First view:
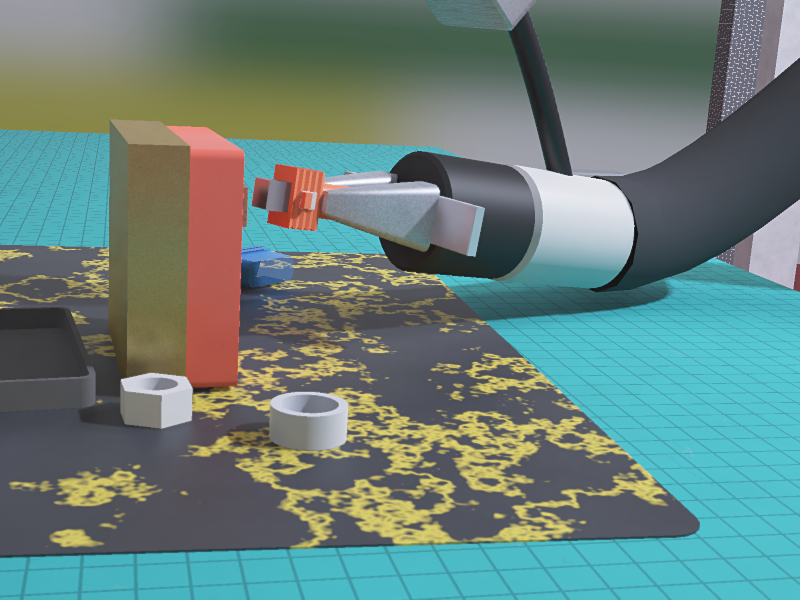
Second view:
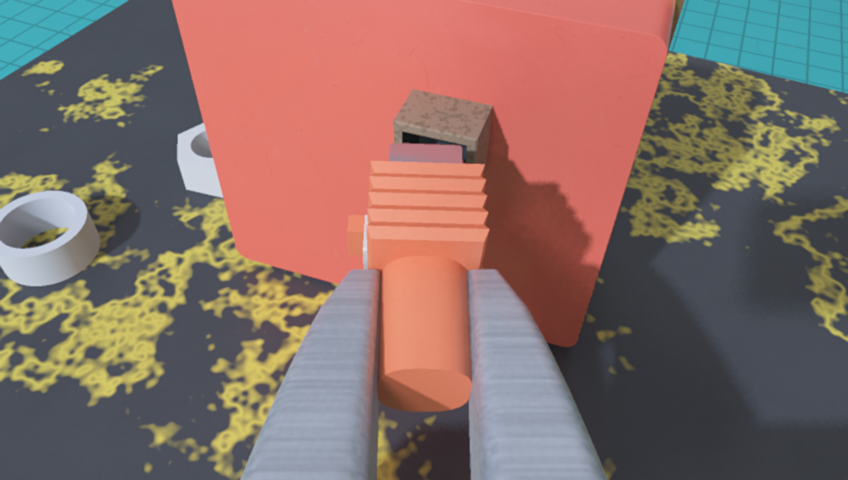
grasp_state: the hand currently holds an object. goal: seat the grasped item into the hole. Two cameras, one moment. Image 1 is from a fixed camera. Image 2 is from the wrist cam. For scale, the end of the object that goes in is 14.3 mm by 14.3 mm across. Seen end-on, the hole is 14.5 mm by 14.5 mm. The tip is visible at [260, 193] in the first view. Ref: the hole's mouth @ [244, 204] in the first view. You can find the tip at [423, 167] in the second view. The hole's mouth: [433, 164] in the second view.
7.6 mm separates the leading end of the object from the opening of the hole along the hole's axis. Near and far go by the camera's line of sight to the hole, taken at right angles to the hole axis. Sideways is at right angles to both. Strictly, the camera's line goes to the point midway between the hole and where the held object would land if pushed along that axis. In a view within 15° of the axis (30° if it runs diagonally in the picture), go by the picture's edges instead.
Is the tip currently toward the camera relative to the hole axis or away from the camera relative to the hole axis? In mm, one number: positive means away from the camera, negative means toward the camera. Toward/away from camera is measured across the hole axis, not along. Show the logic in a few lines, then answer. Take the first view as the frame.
The first view: tip at [260, 193], hole at [244, 204]
The second view: tip at [423, 167], hole at [433, 164]
Let g be the gap along the axis, d the offset away from the first view's camera, and s the offset downward in the first view
s ≈ -5.4 mm
In the first view it looks 7.6 mm out along the axis: 0.98 g - 0.18 d = 7.6
In the second view it looks -1.4 mm across the axis (right is positive): 0.98 d + 0.18 s = -1.4
Solving: g = 7.7 mm, d = -0.4 mm
Answer: -0.4
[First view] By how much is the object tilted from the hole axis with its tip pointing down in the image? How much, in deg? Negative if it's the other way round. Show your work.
Tip at [260, 193]
30 mm back along its center line: [313, 199]
If it were straight, that would be at [322, 194]
The difference has a component of 5.5 px down in the image
At about 2.07 px/mm, that's 5.5 / 2.07 = 2.7 mm
Its rear end leans asin(2.7 / 30) = 5° that way, so its tip points up in the image
Answer: -5
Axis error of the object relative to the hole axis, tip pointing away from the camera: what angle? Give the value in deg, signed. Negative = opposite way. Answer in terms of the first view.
-20
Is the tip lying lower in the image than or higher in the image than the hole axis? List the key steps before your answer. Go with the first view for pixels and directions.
Tip at [260, 193], hole at [244, 204]
Gap along the axis ≈ 7.6 mm
Pushed straight in, it lands at [244, 192]
Its miss has a component of 11.4 px up in the image
Scale that way ≈ 2.13 px/mm
Offset = 11.4 / 2.13 = 5.4 mm
Answer: Higher
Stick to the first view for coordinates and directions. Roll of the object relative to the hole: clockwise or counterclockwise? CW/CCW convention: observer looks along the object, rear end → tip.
Clockwise
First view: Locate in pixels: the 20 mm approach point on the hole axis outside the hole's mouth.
[286, 205]
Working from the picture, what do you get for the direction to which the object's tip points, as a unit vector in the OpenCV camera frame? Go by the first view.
[-0.79, -0.05, -0.61]
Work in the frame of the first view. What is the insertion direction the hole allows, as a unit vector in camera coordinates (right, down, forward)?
[-0.95, 0.01, -0.31]
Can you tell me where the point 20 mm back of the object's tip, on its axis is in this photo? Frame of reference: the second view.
[423, 246]
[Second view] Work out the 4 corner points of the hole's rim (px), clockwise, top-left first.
[401, 130], [467, 145], [462, 196], [402, 181]
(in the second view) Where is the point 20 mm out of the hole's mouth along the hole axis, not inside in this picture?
[402, 225]
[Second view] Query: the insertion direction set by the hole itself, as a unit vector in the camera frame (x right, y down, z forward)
[0.32, -0.68, 0.66]
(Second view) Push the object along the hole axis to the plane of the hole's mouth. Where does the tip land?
[435, 145]
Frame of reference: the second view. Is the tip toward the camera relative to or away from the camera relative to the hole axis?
Toward
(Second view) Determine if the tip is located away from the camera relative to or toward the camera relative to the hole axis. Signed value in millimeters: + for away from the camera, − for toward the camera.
-5.2
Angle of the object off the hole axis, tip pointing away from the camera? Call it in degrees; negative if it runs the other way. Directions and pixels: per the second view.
-2
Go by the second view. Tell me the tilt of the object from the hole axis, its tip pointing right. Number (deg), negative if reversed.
-20
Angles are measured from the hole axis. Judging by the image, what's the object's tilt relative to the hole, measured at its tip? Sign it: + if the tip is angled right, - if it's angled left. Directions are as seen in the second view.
-20°
